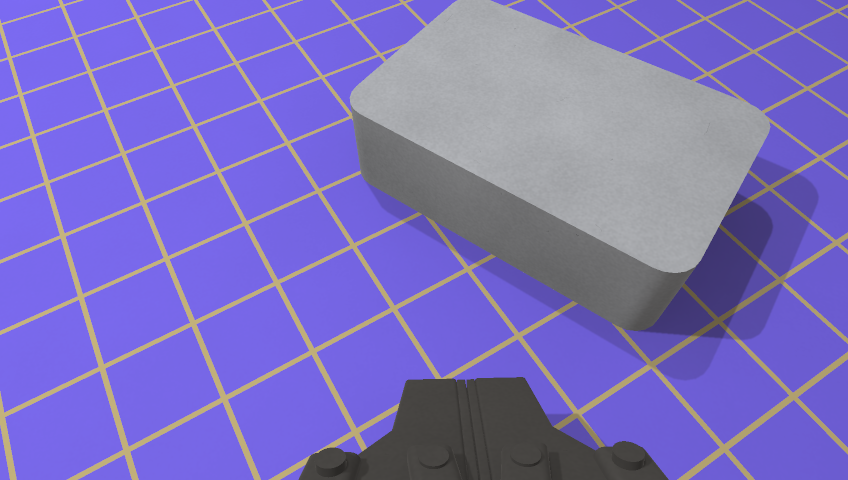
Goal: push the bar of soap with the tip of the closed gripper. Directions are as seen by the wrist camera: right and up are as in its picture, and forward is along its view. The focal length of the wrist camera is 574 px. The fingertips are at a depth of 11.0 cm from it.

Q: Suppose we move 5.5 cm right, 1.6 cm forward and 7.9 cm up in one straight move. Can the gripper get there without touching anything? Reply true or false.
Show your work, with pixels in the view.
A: Path of the gripper's tip: [465, 400] to [708, 21]
Height above the table: 1.2 cm to 4.3 cm
After 3.1 cm, a finger hits the bar of soap at [609, 244].
Answer: false

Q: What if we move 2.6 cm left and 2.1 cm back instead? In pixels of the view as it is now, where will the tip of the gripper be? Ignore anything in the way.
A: [306, 437]

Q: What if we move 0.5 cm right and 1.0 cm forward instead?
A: [485, 389]

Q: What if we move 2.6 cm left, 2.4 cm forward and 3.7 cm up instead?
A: [346, 211]

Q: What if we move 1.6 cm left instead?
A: [381, 400]
